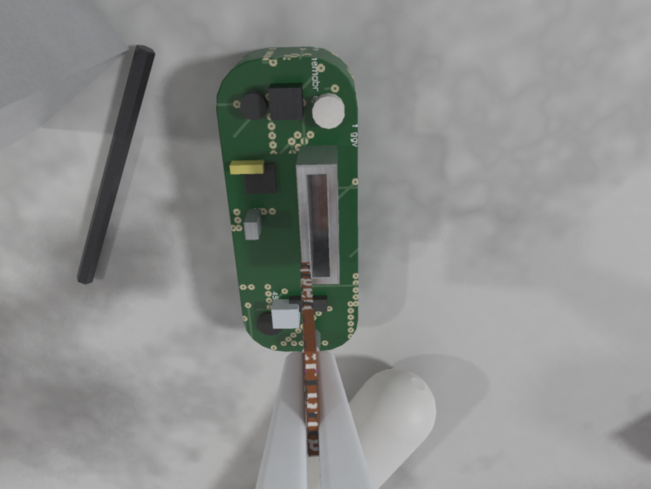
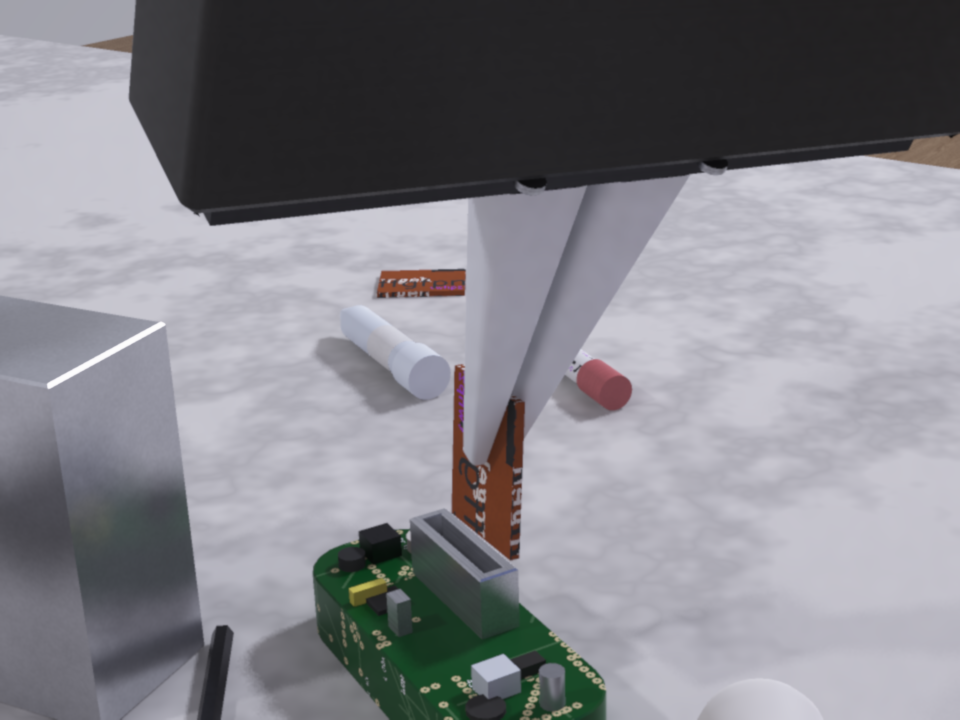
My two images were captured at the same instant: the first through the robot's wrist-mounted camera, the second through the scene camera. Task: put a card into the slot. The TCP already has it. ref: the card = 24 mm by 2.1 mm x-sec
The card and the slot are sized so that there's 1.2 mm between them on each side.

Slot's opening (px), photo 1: [318, 229]
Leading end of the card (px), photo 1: [306, 308]
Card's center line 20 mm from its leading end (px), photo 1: [309, 364]
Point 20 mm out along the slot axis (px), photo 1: [315, 274]
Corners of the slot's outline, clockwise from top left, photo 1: [306, 175], [326, 174], [330, 277], [311, 277]
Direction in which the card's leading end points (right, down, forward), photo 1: [-0.07, -0.44, 0.89]
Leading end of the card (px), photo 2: [484, 535]
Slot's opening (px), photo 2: [462, 542]
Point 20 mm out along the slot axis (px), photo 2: [458, 456]
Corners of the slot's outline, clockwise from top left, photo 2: [423, 519], [441, 513], [503, 566], [484, 572]
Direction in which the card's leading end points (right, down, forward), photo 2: [-0.03, 0.95, 0.32]
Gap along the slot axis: 9.7 mm
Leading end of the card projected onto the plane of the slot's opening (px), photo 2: [485, 578]
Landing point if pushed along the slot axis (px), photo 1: [308, 285]

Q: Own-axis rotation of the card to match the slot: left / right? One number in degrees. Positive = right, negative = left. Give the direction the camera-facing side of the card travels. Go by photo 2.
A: 1

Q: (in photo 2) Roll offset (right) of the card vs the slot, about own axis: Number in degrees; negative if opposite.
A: -1

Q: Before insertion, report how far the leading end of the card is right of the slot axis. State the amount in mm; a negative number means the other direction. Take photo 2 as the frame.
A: 4.6

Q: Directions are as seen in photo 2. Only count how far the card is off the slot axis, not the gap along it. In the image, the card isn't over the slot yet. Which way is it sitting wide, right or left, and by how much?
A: Right, 4.6 mm

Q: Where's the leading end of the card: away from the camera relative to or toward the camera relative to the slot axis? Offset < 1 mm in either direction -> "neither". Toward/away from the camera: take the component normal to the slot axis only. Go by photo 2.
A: Toward

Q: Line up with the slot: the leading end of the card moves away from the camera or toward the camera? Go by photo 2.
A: Away

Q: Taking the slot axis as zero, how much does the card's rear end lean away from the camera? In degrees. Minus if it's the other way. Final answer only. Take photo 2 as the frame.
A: 4

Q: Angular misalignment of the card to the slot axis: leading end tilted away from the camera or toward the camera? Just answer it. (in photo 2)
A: Toward

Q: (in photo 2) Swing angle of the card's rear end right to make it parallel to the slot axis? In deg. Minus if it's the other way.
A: -3

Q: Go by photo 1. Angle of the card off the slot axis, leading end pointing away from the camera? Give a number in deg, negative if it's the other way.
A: 3
